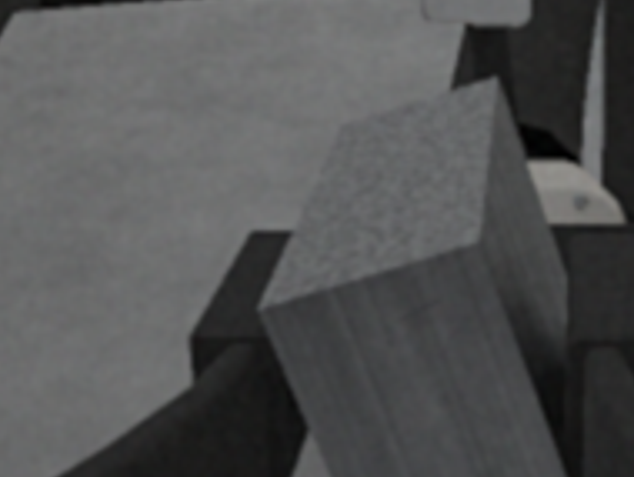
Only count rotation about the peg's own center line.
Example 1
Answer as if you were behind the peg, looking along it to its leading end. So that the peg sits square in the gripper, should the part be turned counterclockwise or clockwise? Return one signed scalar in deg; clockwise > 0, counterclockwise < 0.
18
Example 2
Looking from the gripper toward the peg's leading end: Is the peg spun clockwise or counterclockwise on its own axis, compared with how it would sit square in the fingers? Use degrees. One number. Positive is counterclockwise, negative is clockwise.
18
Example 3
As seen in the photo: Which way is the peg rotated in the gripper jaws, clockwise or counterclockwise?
Counterclockwise
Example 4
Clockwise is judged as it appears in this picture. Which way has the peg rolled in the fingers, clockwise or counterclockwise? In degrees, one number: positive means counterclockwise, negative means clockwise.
18
